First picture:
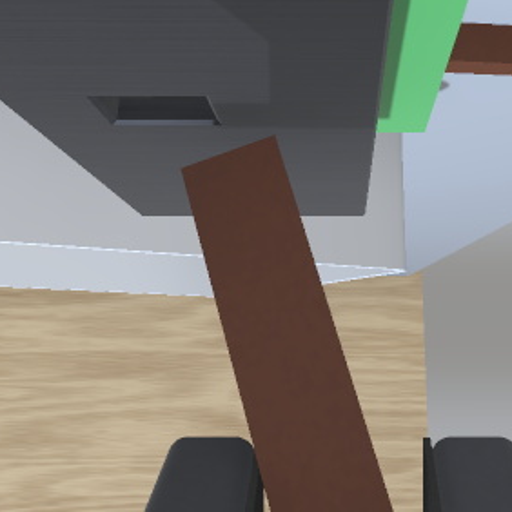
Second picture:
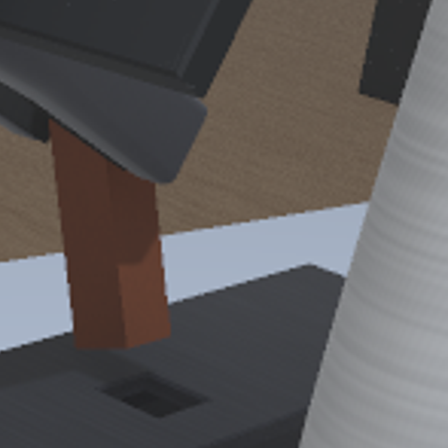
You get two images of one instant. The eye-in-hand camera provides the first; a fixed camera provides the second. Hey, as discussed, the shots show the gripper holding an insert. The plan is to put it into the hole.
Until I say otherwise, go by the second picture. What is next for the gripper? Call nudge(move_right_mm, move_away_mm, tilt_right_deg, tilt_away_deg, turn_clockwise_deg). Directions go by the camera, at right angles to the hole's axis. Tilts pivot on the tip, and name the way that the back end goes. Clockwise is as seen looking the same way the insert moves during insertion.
nudge(5.4, -6.4, 15, -13, 0)
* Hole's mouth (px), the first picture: x=157, y=111
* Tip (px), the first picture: x=233, y=161
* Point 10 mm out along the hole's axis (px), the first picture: x=148, y=209
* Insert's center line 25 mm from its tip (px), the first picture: x=307, y=417
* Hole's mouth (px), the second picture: x=152, y=393
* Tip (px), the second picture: x=123, y=342
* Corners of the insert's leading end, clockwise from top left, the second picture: x=75, y=348, x=119, y=336, x=171, y=336, x=127, y=348
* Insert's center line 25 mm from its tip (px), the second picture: x=104, y=173
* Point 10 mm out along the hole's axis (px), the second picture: x=163, y=330
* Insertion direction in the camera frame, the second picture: [-0.08, 0.89, 0.45]
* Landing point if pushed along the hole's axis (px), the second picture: x=118, y=372
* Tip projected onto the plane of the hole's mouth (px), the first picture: x=235, y=116
